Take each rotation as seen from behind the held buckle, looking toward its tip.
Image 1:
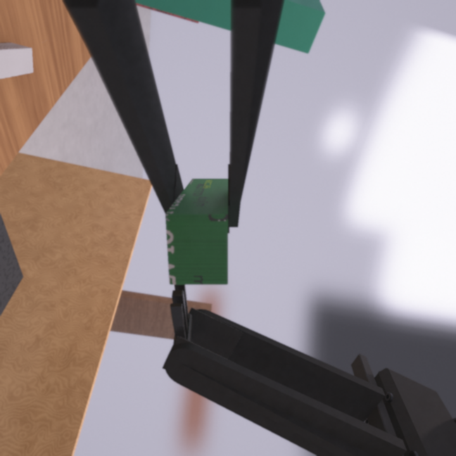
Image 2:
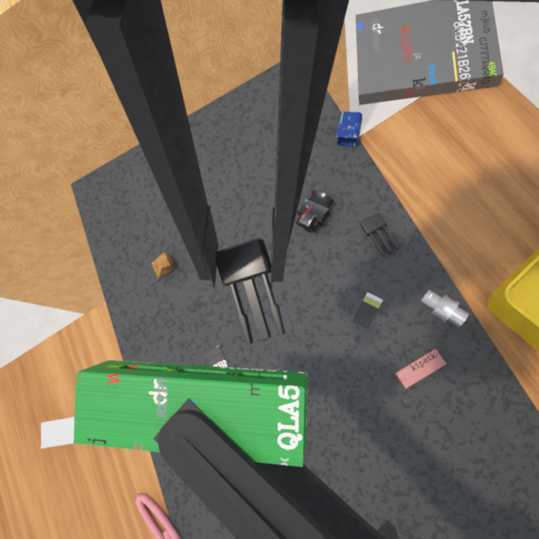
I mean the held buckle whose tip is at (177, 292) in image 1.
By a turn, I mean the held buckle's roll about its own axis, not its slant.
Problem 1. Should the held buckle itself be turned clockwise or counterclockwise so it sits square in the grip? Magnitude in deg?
counterclockwise, 11°
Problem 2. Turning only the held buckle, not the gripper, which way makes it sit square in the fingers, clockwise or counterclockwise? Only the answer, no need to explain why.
counterclockwise
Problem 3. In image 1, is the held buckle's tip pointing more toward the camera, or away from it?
toward
